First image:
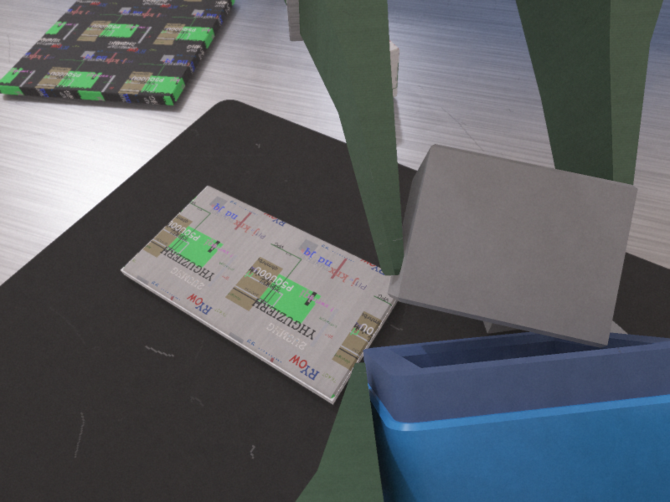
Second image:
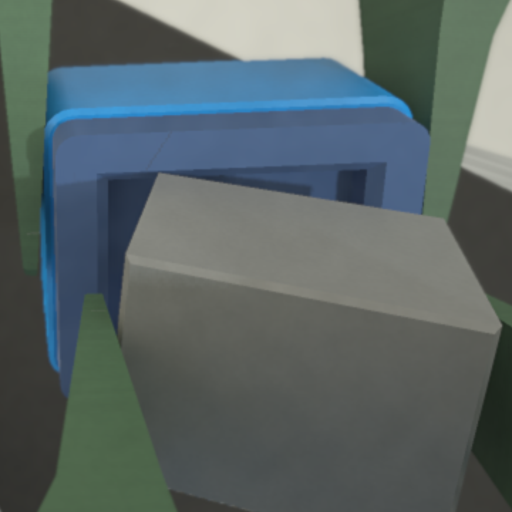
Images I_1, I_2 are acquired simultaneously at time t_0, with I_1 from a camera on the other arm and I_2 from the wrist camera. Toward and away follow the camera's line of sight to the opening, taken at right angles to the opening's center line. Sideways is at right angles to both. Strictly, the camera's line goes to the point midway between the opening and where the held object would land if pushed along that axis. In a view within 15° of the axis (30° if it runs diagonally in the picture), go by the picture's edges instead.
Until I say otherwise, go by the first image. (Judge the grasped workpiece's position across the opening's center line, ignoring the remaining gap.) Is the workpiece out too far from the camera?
No
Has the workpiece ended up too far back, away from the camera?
No
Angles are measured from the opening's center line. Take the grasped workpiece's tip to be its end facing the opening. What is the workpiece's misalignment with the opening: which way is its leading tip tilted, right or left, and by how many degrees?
Left, 18.2 degrees
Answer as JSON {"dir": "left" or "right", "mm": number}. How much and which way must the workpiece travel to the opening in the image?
{"dir": "right", "mm": 4}
